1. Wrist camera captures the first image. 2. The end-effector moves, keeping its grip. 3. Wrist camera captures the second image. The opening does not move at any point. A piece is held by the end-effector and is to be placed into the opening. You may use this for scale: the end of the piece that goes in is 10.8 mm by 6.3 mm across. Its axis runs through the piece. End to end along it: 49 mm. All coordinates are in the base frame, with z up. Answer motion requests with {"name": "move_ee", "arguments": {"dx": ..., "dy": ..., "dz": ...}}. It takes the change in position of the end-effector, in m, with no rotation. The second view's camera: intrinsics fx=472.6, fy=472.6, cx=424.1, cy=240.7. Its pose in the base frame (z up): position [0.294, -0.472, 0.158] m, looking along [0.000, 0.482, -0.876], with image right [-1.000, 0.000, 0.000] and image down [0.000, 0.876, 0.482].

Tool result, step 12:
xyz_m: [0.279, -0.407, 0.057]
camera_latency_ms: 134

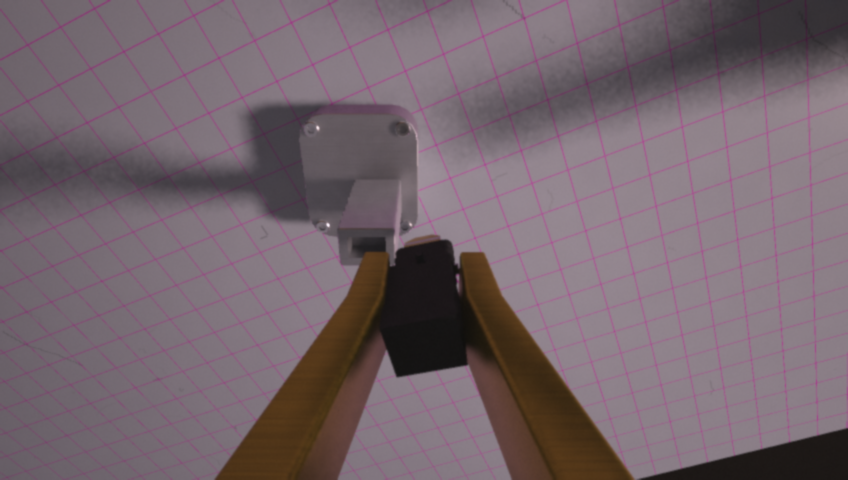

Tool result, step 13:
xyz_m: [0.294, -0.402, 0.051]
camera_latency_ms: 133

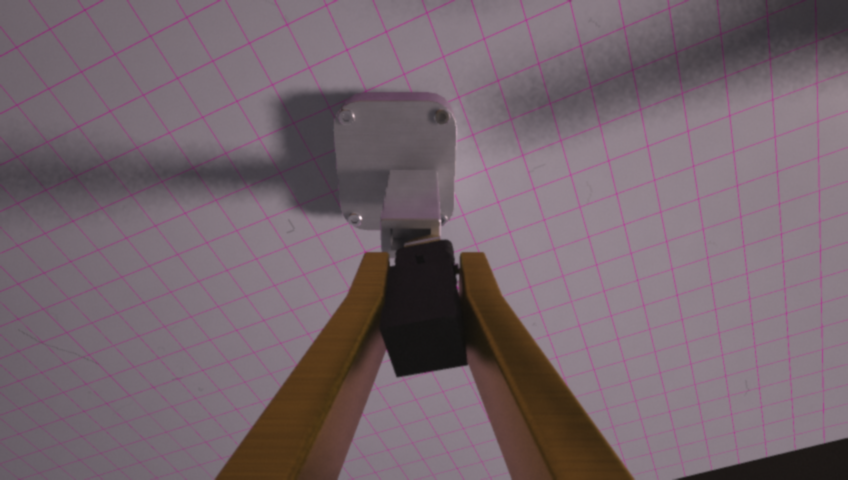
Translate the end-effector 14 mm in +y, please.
{"name": "move_ee", "arguments": {"dx": 0.000, "dy": 0.014, "dz": 0.000}}
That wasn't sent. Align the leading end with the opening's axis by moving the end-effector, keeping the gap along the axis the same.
{"name": "move_ee", "arguments": {"dx": 0.004, "dy": 0.000, "dz": 0.000}}
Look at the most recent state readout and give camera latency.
133 ms
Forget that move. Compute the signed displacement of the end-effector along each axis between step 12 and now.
[0.015, 0.005, -0.006]
